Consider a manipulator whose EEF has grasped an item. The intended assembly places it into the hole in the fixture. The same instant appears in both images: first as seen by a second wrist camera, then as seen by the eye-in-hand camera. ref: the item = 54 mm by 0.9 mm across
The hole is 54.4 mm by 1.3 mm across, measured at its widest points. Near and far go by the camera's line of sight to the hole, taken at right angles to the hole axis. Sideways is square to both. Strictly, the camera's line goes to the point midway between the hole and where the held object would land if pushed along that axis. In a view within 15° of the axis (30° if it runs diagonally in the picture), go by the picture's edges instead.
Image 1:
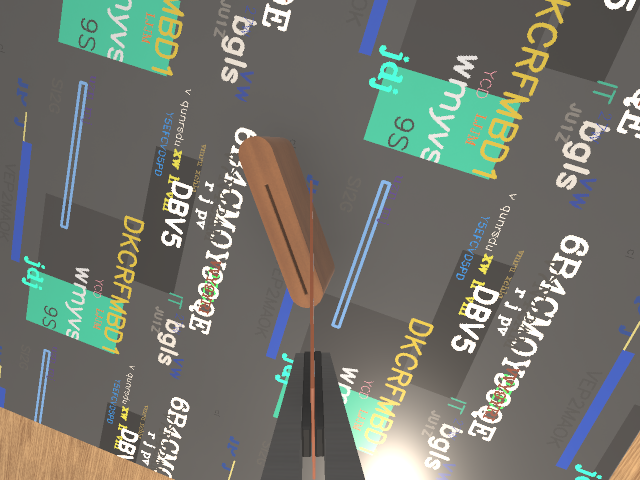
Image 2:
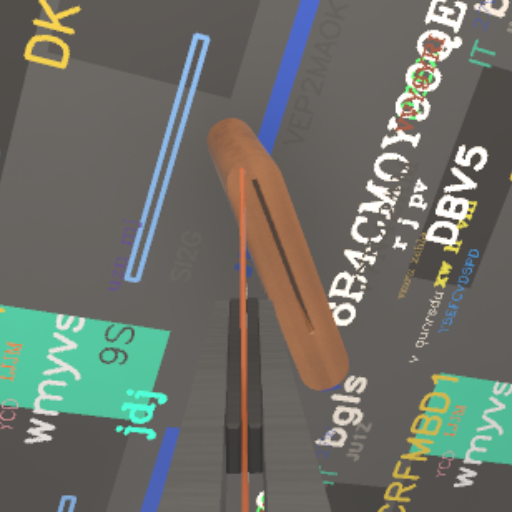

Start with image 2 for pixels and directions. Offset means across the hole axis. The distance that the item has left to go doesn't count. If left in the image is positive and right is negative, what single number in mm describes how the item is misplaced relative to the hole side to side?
+15.6 mm
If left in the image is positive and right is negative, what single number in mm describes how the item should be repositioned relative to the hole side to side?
-15.6 mm
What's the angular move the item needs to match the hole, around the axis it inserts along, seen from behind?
21.7 degrees counterclockwise
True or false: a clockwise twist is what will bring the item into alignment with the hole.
False
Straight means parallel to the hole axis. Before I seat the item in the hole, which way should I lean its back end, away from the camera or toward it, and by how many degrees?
Away from the camera, by 29.3 degrees.
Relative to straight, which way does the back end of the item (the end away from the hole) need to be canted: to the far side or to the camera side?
Far side
